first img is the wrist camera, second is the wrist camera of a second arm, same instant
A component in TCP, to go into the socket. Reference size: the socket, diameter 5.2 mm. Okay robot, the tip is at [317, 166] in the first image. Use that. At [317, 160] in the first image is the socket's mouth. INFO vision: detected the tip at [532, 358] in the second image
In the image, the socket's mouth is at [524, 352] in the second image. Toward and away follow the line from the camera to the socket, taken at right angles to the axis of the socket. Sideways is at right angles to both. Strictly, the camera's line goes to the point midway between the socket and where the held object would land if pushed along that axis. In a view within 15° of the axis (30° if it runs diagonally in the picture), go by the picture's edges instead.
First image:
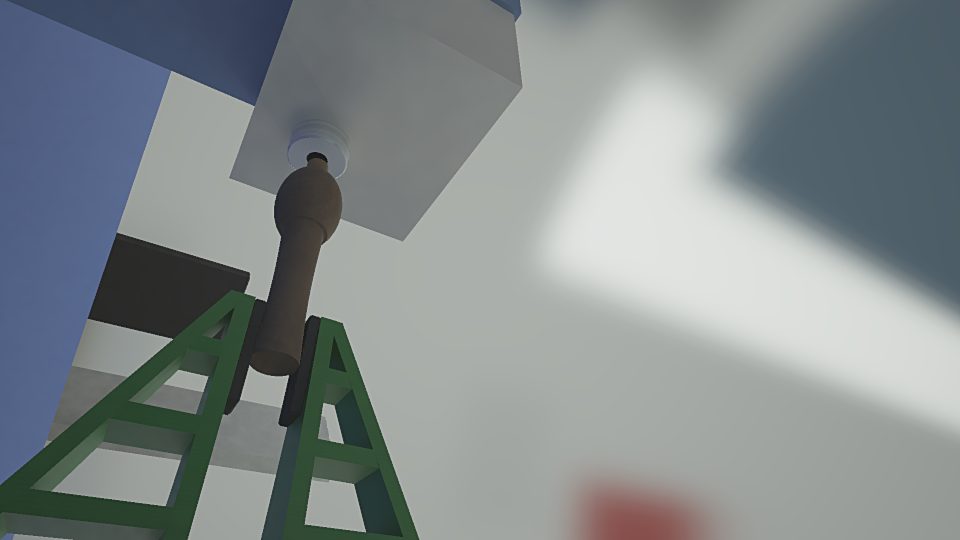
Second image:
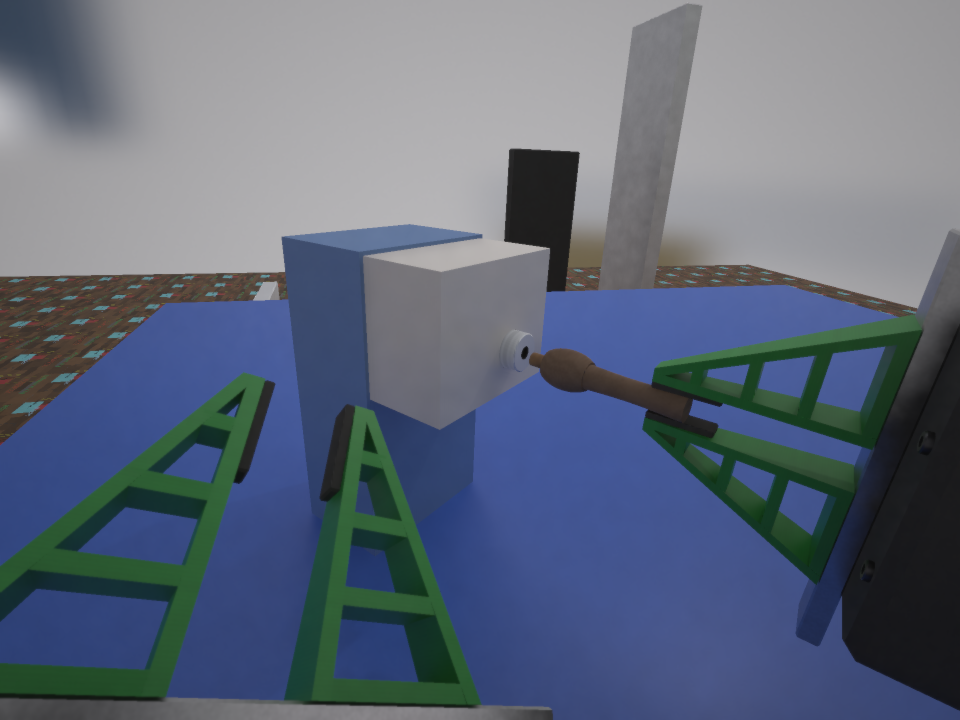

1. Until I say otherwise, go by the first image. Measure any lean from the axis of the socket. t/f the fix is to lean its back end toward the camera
false
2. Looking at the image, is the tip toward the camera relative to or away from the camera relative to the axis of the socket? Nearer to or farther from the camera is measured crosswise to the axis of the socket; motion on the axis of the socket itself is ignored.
Toward
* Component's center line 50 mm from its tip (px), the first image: [280, 337]
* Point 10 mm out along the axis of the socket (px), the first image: [310, 187]
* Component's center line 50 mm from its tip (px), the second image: [668, 403]
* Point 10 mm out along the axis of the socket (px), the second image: [548, 359]
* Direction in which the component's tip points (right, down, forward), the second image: [-0.76, -0.27, 0.58]
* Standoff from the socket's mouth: 5.3 mm
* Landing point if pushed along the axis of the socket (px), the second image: [520, 355]
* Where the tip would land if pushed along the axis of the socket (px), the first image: [321, 151]
